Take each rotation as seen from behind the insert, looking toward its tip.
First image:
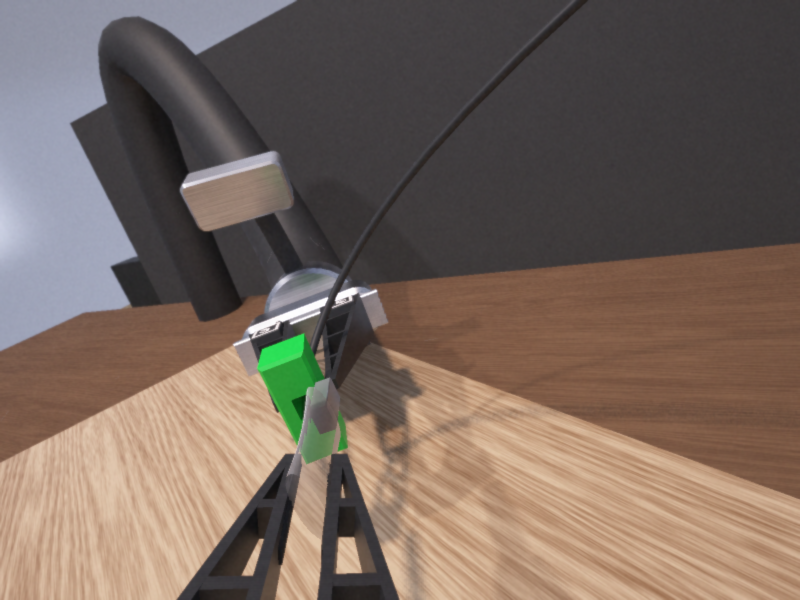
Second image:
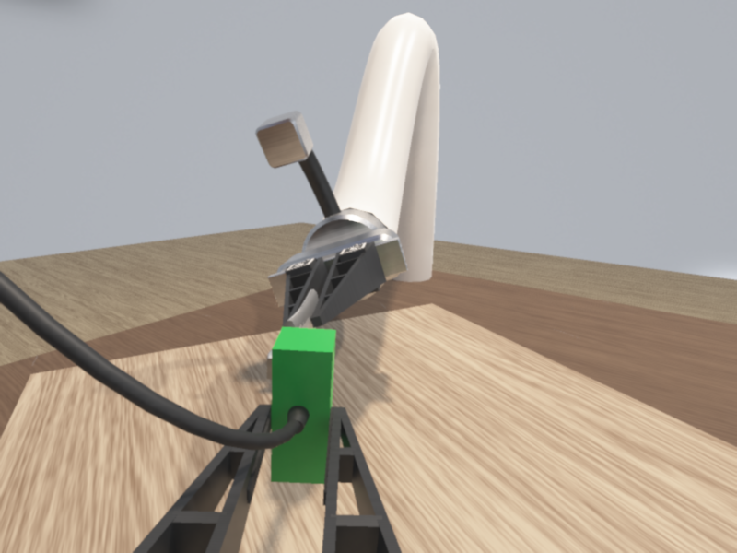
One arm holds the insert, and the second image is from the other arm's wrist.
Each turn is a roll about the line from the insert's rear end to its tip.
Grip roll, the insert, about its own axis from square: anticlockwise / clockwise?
anticlockwise
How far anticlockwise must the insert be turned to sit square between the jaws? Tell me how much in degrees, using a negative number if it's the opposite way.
-23
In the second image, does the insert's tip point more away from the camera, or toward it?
toward
